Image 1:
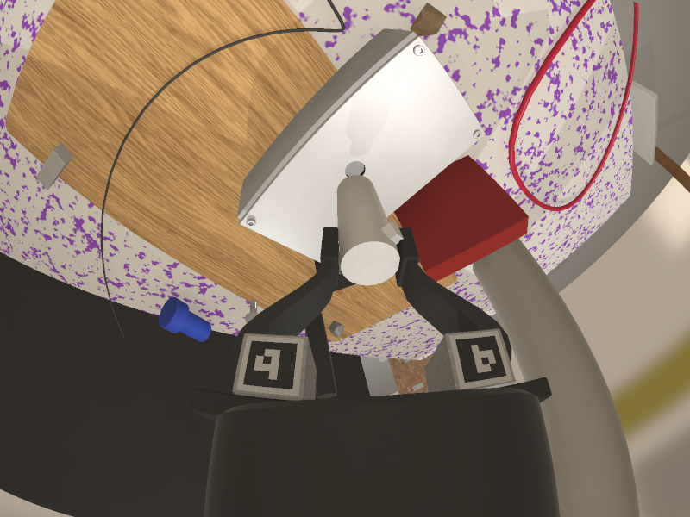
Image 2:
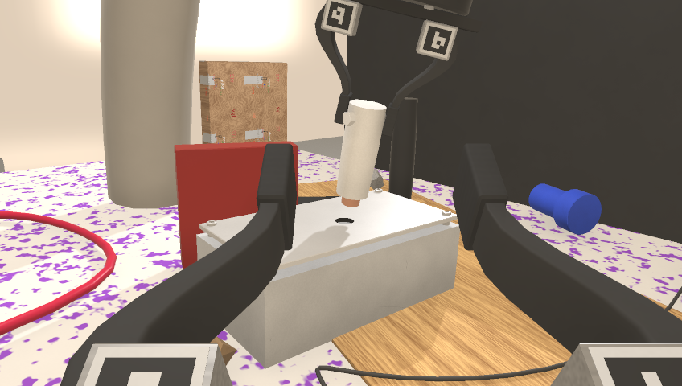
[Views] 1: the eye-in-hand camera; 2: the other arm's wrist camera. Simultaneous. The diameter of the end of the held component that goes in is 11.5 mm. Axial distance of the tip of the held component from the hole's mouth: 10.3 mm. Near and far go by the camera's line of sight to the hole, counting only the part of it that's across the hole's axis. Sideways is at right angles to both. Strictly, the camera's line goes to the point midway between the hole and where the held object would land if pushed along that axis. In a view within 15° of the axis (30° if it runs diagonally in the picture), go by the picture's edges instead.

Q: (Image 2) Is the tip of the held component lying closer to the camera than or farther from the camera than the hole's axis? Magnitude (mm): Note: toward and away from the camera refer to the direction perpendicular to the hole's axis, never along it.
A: Farther, 3.5 mm
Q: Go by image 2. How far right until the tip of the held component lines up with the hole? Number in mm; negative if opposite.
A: -3.1
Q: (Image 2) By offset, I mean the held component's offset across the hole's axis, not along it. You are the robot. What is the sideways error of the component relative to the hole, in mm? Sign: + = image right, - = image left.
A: +3.1 mm
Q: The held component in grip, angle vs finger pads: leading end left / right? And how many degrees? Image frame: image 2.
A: Right, 4°
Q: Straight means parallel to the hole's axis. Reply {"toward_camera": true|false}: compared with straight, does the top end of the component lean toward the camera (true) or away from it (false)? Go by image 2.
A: {"toward_camera": true}
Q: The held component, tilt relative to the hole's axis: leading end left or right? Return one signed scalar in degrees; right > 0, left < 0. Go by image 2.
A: -7
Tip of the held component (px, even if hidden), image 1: (354, 185)
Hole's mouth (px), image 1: (355, 170)
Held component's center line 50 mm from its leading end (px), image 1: (366, 243)
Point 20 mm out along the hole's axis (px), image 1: (364, 189)
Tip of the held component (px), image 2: (350, 203)
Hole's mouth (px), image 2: (344, 220)
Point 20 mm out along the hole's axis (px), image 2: (345, 189)
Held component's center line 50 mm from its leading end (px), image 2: (364, 125)
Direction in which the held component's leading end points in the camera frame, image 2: [-0.15, 0.91, 0.39]
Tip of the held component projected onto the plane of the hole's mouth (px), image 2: (349, 219)
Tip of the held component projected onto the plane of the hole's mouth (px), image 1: (350, 176)
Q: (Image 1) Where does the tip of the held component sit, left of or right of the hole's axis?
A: Left
